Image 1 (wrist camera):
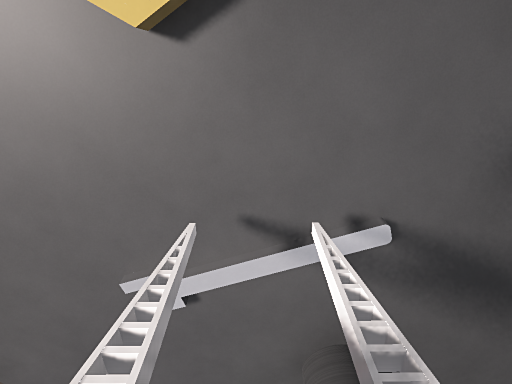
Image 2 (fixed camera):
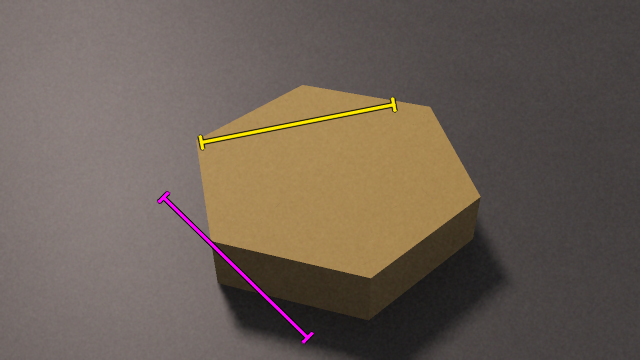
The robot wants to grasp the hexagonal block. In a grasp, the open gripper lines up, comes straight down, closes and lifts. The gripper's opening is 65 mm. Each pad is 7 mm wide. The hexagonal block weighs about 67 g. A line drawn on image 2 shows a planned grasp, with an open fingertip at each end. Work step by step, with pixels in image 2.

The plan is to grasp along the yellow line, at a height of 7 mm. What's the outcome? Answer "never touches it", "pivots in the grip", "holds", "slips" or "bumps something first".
Open fingertips: (201, 142) and (393, 104)
Way in: clear.
The fingers overlap it by 10 mm from their tips.
They meet a corner or a slope.
That's too steep for friction to hold.
Answer: slips
